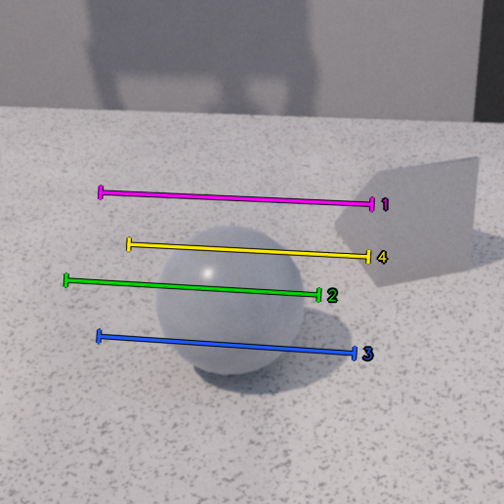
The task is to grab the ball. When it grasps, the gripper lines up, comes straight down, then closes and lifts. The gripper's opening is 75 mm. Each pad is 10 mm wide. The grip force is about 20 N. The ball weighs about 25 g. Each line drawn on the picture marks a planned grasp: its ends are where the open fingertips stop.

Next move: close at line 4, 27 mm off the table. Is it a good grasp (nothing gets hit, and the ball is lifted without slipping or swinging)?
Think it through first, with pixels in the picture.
Open fingertips: (128, 244) and (368, 256)
Way in: clear.
The fingers overlap it by 10 mm from their tips.
They meet a corner or a slope.
That's too steep for friction to hold.
Answer: No
